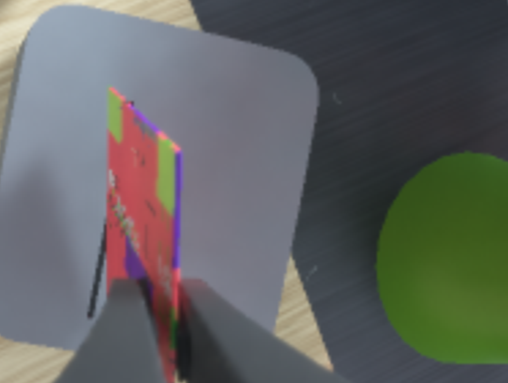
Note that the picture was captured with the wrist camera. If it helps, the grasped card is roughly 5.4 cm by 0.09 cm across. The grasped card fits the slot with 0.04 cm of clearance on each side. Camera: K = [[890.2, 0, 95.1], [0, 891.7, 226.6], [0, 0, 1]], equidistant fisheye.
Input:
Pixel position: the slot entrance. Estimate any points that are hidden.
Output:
(110, 210)
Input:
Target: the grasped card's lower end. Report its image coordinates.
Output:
(108, 200)
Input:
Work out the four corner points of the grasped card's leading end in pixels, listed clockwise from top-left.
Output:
(107, 92), (111, 92), (109, 302), (106, 302)
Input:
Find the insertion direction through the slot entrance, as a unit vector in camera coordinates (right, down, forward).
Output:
[-0.15, -0.08, 0.98]
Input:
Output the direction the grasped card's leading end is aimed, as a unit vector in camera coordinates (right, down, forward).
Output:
[-0.09, -0.26, 0.96]
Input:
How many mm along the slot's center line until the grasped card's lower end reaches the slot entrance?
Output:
Hard to tell when looking along the axis: about 0 to 21 mm. A look from the side would help.
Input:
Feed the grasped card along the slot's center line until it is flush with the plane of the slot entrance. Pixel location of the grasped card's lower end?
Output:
(103, 198)
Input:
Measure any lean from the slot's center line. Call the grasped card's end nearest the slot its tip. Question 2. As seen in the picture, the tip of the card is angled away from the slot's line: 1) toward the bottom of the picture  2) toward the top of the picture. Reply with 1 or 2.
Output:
2
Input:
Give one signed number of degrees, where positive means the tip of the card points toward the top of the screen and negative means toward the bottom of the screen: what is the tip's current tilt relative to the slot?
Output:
10
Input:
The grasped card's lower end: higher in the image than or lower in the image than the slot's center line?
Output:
Higher
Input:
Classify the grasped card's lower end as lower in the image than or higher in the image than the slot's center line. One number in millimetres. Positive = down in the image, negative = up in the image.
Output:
-2.9
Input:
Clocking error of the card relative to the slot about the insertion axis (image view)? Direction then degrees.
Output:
CCW 12 deg
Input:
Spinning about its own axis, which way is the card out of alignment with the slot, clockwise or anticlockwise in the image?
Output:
It's out anticlockwise.
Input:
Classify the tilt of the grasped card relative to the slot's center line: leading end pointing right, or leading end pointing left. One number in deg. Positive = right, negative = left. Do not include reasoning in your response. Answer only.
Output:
3
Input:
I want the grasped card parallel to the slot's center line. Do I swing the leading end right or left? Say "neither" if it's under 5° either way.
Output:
neither
